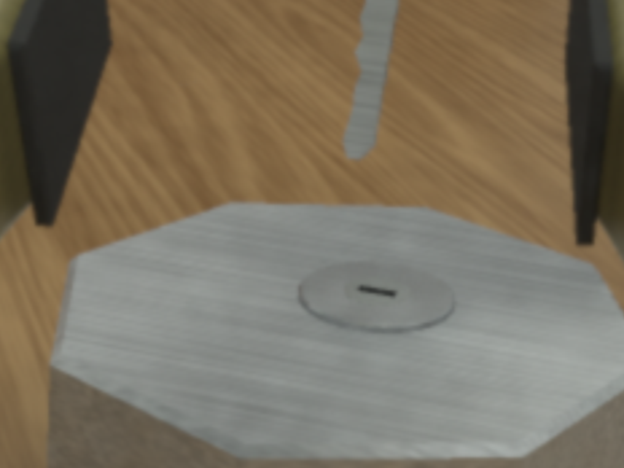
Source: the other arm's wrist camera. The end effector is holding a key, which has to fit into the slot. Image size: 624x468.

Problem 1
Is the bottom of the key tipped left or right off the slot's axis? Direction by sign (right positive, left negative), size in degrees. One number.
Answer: -5.4
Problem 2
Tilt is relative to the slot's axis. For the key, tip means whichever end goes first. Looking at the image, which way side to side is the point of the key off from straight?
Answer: Left
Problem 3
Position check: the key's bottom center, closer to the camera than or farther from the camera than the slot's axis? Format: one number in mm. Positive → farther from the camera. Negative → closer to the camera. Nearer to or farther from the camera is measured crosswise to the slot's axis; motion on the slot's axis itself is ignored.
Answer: 2
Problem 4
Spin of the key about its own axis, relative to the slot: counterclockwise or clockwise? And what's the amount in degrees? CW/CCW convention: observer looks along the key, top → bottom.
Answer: Can't tell exactly from this view: somewhere between 15.0° clockwise and 20.0° counterclockwise. A closer look or another angle would help.
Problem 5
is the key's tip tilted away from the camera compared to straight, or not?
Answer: no
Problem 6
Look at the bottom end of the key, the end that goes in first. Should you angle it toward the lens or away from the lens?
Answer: away
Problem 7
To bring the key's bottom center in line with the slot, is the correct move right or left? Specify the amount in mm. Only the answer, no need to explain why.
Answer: Right, 6 mm
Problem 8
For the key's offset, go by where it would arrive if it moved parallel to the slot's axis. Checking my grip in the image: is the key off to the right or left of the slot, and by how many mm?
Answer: Left, 6 mm
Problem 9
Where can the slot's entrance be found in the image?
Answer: [377, 291]
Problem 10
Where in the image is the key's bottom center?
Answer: [353, 158]
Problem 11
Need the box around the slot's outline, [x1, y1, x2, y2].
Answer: [356, 285, 398, 297]
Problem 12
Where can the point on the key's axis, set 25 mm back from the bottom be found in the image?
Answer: [376, 25]
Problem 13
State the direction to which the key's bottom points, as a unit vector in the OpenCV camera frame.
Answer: [-0.16, 0.97, -0.16]
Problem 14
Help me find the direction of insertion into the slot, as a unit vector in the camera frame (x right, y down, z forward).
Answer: [-0.08, 0.97, 0.21]
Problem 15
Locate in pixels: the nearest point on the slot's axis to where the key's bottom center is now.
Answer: [387, 164]
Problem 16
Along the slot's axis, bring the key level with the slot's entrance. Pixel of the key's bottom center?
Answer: [344, 285]
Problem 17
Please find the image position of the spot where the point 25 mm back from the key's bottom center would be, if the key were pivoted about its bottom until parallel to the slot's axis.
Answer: [363, 27]
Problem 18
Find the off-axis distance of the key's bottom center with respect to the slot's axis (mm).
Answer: 6 mm
